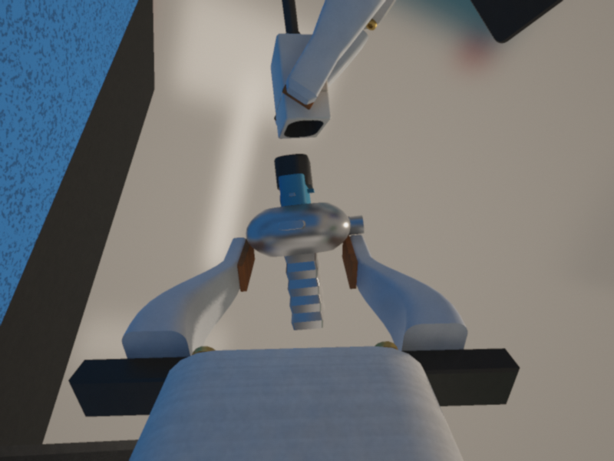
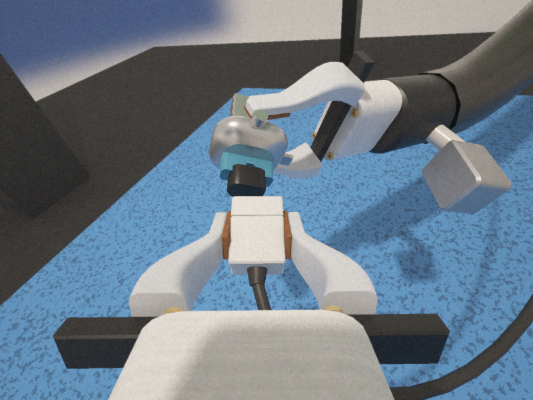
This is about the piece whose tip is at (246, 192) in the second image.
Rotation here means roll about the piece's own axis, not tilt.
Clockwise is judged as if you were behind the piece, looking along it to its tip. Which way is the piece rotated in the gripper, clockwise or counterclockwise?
Counterclockwise
